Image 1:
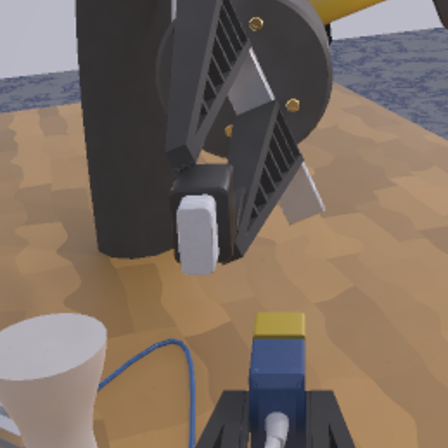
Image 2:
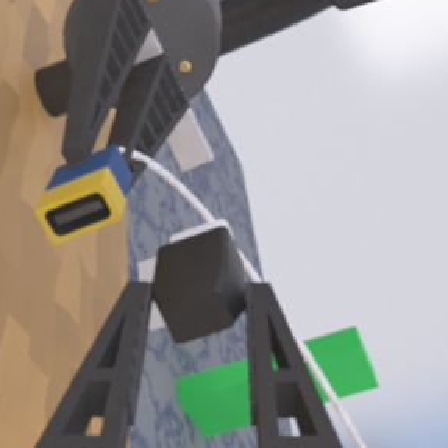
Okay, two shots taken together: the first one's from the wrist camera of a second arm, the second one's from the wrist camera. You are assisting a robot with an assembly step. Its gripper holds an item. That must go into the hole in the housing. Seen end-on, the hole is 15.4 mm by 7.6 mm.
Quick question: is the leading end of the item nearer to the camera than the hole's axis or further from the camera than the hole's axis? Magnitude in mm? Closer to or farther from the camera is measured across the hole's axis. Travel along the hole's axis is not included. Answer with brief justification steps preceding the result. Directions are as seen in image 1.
Image 1: tip at x=195, y=242, hole at x=280, y=350
Image 2: tip at x=201, y=238, hole at x=78, y=214
Let g be the gap along the axis, d the offset away from image 1's camera, and s the offset to the right in image 1
s ≈ -20.8 mm
In image 1 it looks 20.6 mm out along the axis: 0.53 g - 0.84 d - 0.09 s = 20.6
In image 2 it looks -3.9 mm out along the axis: 0.52 g + 0.69 d - 0.5 s = -3.9
Solving: g = 1.1 mm, d = -21.6 mm
Answer: 21.6 mm nearer
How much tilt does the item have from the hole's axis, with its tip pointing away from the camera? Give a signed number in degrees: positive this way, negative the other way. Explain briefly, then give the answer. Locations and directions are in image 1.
Tip at x=195, y=242
20 mm back along its center line: x=206, y=205
If it were straight, that would be at x=206, y=205
The difference has a component of 0.0 px further from the camera
At about 4.08 px/mm, that's 0.0 / 4.08 = 0.0 mm
Its back end leans asin(0.0 / 20) = 0° that way
Answer: 0
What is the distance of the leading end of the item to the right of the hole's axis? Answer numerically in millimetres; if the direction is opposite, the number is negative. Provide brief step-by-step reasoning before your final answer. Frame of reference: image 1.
Tip at x=195, y=242, hole at x=280, y=350
Gap along the axis ≈ 1.0 mm
Pushed straight in, it lands at x=195, y=244
Its miss has a component of 100.5 px to the left
Scale that way ≈ 4.84 px/mm
Offset = 100.5 / 4.84 = 20.8 mm
Answer: -20.8
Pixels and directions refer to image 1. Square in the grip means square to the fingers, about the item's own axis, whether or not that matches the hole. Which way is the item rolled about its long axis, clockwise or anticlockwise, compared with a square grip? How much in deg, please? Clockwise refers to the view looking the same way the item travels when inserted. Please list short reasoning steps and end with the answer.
Across its tip, its midline runs from x=178, y=242 to x=213, y=241
Square in the fingers, that would run from x=180, y=248 to x=211, y=236
So it's rolled about 21° anticlockwise
Answer: 21° anticlockwise
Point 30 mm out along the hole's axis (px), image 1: x=283, y=284
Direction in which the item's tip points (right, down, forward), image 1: [0.00, 0.31, -0.95]
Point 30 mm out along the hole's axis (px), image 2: x=49, y=291
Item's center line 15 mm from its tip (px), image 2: x=199, y=275
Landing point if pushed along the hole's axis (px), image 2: x=201, y=236
